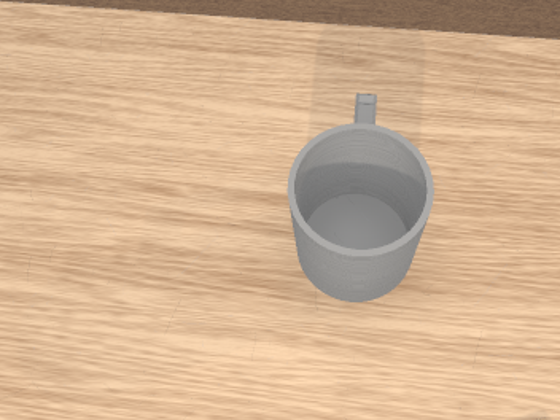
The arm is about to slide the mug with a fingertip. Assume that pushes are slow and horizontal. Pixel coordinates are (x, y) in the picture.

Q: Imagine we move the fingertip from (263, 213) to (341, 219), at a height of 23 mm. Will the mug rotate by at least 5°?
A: No.
